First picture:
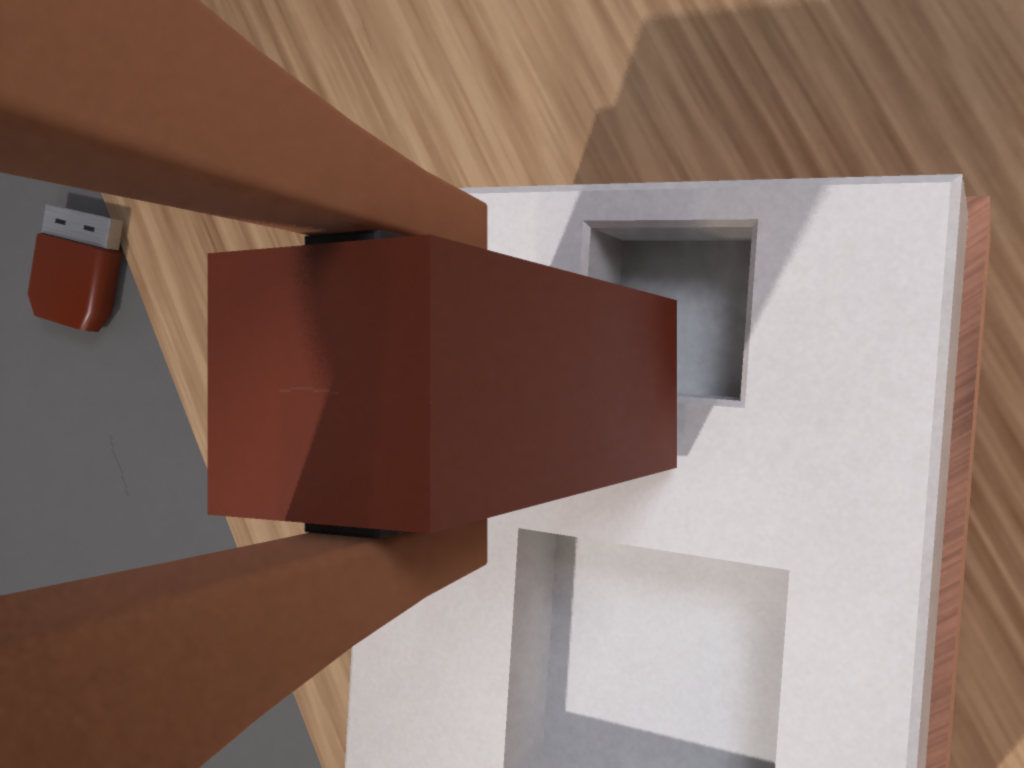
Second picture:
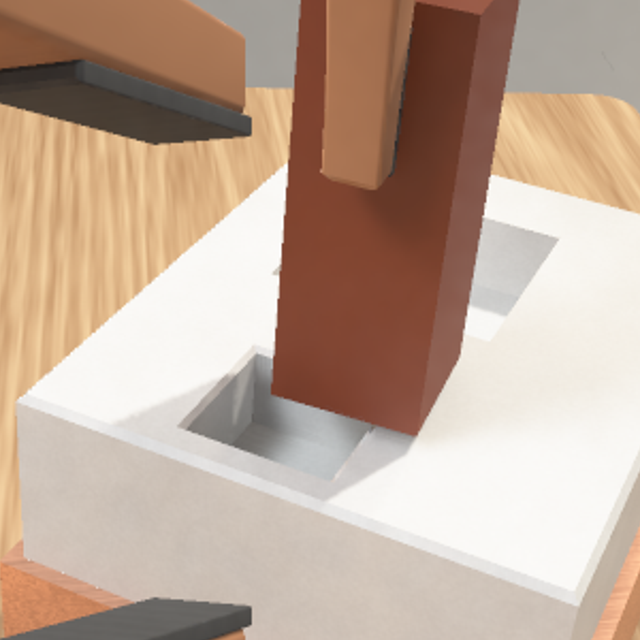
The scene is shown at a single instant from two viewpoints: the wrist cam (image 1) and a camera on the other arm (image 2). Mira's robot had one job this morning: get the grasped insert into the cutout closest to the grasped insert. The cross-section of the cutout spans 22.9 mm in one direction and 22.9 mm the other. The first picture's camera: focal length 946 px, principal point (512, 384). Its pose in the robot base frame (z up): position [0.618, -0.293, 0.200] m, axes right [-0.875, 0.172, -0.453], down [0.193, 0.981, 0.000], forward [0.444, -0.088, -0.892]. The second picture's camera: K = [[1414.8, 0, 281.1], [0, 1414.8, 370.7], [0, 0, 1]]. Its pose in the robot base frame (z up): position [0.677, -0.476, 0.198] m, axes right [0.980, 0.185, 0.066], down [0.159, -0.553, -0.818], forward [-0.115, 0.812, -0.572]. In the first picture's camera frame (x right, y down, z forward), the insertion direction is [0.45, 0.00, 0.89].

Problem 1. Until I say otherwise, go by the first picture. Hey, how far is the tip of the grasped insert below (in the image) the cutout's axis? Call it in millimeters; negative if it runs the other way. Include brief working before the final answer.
Tip at (598, 384), cutout at (660, 310)
Gap along the axis ≈ 2.3 mm
Pushed straight in, it lands at (604, 384)
Its miss has a component of 78.5 px toward the bottom of the picture
Scale that way ≈ 7.24 px/mm
Offset = 78.5 / 7.24 = 10.8 mm
=> 10.8
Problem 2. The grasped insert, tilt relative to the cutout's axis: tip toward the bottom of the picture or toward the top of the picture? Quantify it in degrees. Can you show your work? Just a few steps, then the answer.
Tip at (598, 384)
50 mm back along its center line: (394, 384)
If it were straight, that would be at (394, 384)
The difference has a component of 0.0 px toward the bottom of the picture
At about 10.99 px/mm, that's 0.0 / 10.99 = 0.0 mm
Its rear end leans asin(0.0 / 50) = 0° that way
=> 0°
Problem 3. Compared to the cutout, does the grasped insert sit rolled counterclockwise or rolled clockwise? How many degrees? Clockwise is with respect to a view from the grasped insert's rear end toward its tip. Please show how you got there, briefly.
Across its tip, its midline runs from (598, 303) to (598, 464)
Matched to the cutout, that would run from (604, 303) to (593, 464)
So it's rolled about 4° counterclockwise
=> 4° counterclockwise
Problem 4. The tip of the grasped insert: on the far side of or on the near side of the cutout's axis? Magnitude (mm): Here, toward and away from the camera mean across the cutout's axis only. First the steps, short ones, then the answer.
The first picture: tip at (598, 384), cutout at (660, 310)
The second picture: tip at (367, 375), cutout at (291, 409)
Let g be the gap along the axis, d the offset away from the first picture's camera, and s the offset downward in the first picture
s ≈ 10.8 mm
In the first picture it looks 5.9 mm out along the axis: 0.32 g + 0.94 d - 0.12 s = 5.9
In the second picture it looks 6.0 mm out along the axis: 0.81 g - 0.25 d + 0.54 s = 6.0
Solving: g = 2.3 mm, d = 6.9 mm
=> 6.9 mm to the far side
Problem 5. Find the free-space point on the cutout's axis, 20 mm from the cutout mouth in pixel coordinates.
(607, 298)
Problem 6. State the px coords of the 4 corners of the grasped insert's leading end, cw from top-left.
(526, 306), (677, 300), (677, 467), (526, 461)
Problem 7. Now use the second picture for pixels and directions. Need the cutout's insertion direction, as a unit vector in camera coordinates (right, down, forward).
[-0.07, 0.82, 0.57]
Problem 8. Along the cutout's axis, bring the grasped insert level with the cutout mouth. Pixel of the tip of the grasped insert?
(366, 388)
